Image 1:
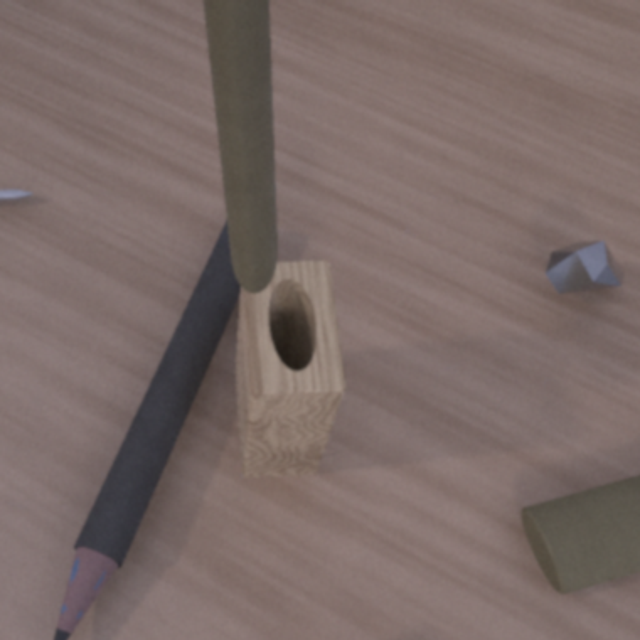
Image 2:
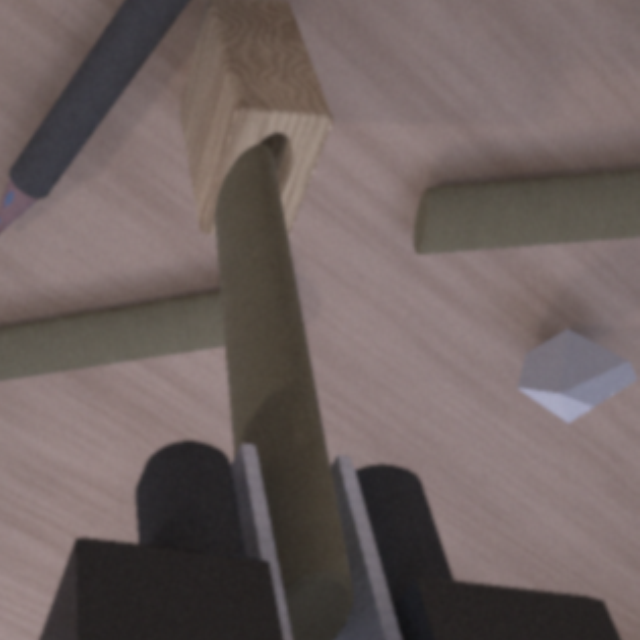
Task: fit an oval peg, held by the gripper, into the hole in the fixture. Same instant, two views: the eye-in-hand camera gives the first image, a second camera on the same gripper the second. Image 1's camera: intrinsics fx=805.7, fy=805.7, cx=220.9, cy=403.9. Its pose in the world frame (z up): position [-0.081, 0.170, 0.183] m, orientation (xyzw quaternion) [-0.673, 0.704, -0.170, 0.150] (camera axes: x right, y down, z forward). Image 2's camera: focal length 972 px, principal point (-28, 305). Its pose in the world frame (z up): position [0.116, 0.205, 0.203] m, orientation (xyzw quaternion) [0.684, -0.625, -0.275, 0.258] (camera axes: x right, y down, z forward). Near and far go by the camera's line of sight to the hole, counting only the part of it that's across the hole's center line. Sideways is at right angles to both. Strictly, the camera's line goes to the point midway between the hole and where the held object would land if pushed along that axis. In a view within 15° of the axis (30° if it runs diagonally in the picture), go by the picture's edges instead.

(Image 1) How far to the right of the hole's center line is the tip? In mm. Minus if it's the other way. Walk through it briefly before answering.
Tip at (254, 251), hole at (292, 323)
Gap along the axis ≈ 14.7 mm
Pushed straight in, it lands at (250, 295)
Its miss has a component of 45.3 px left
Scale that way ≈ 4.94 px/mm
Offset = 45.3 / 4.94 = 9.2 mm
Answer: -9.2
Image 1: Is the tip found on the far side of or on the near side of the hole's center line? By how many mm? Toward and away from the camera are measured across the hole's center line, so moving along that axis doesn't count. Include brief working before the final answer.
Image 1: tip at (254, 251), hole at (292, 323)
Image 2: tip at (243, 192), hole at (263, 179)
Let g be the gap along the axis, d the offset away from image 1's camera, and s the offset to the right in image 1
s ≈ -9.2 mm
In image 1 it looks 12.1 mm out along the axis: 0.54 g + 0.84 d + 0.04 s = 12.1
In image 2 it looks 1.4 mm out along the axis: 0.62 g - 0.62 d + 0.48 s = 1.4
Solving: g = 14.7 mm, d = 5.4 mm
Answer: Far side, 5.4 mm
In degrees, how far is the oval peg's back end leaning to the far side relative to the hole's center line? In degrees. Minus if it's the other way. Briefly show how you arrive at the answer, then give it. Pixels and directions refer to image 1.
Tip at (254, 251)
30 mm back along its center line: (245, 122)
If it were straight, that would be at (265, 133)
The difference has a component of 9.0 px to the far side
At about 4.81 px/mm, that's 9.0 / 4.81 = 1.9 mm
Its back end leans asin(1.9 / 30) = 4° that way, so its tip points to the near side
Answer: 4
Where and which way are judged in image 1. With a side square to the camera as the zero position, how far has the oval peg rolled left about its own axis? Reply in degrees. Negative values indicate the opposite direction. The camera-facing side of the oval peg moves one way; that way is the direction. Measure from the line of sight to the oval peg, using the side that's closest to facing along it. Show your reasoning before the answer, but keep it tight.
Across its tip, its midline runs from (234, 252) to (274, 250)
Square to the camera, that would run from (234, 253) to (274, 249)
So it's rolled about 2° left
Answer: 2
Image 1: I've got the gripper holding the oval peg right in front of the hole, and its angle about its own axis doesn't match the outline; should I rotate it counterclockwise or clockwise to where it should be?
Rotate it 3° counterclockwise.
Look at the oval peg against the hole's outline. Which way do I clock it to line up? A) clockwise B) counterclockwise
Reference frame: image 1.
B
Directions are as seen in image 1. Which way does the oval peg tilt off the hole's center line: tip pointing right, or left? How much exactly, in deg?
Right, 6 degrees
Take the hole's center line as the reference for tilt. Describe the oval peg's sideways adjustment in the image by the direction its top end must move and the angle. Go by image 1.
Right, 6°
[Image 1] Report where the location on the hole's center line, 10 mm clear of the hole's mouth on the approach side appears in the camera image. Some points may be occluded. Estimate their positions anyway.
(297, 295)
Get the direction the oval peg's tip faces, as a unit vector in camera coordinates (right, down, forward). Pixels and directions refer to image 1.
[0.08, 0.51, 0.86]
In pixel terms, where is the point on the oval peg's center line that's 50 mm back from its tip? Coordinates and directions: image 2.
(268, 381)
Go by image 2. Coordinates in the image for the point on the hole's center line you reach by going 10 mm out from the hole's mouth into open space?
(271, 210)
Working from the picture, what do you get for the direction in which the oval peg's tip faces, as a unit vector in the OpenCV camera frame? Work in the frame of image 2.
[0.15, -0.62, 0.77]
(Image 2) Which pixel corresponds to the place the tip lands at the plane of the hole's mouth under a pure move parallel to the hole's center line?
(232, 145)
